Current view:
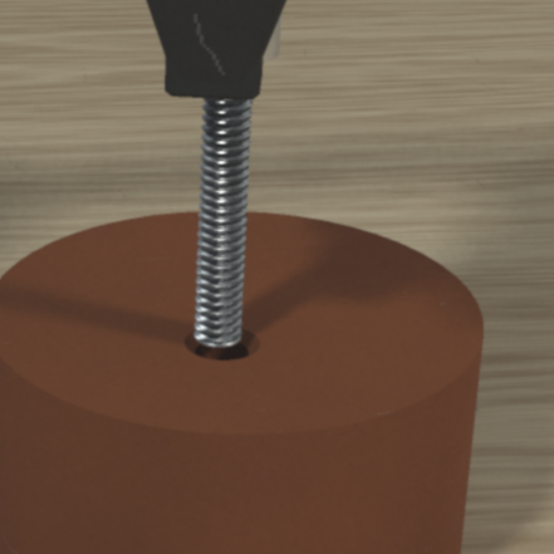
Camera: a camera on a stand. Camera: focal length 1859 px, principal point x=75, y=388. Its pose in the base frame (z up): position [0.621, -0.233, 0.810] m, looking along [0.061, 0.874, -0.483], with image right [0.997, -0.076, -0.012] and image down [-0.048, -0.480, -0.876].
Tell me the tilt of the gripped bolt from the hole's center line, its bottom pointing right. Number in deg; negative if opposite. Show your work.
Bottom at x=217, y=338
20 mm back along its center line: x=223, y=188
If it were straight, that would be at x=221, y=189
The difference has a component of 2.2 px right
At about 8.43 px/mm, that's 2.2 / 8.43 = 0.3 mm
Its top leans asin(0.3 / 20) = 1° that way, so its bottom points left
Answer: -1

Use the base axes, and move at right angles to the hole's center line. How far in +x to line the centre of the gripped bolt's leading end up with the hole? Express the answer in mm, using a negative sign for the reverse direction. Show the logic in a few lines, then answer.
Move right ≈ 0.6 mm, along [0.99, -0.16, 0.00]
Move away from the camera ≈ -0.7 mm, along [0.16, 0.99, 0.00]
x: 0.6 × 0.99 + -0.7 × 0.16 = 0.5 mm
Answer: 0.5

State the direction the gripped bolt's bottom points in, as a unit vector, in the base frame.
[-0.01, -0.01, -1.00]

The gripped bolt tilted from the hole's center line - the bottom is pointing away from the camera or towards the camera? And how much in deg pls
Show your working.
If it were straight, the gripped bolt would be seen about 63° from end-on
It's seen about 63° from end-on
Its top leans 63 - 63 = 0°
Answer: 0 deg

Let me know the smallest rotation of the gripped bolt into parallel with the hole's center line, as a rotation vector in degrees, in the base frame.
[1, -1, 0]

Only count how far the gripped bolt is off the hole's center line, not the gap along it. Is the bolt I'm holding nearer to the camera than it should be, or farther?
It's farther than it should be.

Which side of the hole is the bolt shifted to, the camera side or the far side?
The far side, 0.7 mm.

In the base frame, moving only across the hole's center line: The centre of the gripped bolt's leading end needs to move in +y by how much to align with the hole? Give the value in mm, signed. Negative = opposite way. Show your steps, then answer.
Move right ≈ 0.6 mm, along [0.99, -0.16, 0.00]
Move away from the camera ≈ -0.7 mm, along [0.16, 0.99, 0.00]
y: 0.6 × -0.16 + -0.7 × 0.99 = -0.8 mm
Answer: -0.8

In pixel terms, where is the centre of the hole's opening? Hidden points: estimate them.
x=222, y=342

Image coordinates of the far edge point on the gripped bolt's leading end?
x=217, y=328

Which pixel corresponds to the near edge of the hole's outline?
x=221, y=355

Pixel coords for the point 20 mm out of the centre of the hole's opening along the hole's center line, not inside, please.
x=226, y=193

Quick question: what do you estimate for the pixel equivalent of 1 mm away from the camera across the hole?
3.7

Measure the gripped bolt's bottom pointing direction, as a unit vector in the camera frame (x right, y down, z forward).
[0.00, 0.88, 0.47]

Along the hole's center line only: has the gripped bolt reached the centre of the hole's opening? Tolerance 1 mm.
Yes

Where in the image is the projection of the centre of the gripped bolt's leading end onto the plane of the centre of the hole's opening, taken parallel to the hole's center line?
x=217, y=340

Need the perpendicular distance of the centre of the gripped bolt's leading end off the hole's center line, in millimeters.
0.9 mm
